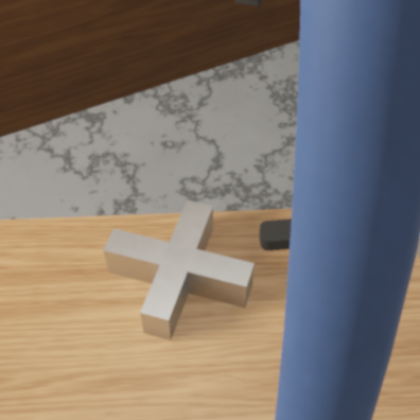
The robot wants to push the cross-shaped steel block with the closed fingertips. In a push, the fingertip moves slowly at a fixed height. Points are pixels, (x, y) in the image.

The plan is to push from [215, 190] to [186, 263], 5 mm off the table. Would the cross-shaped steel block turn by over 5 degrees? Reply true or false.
false
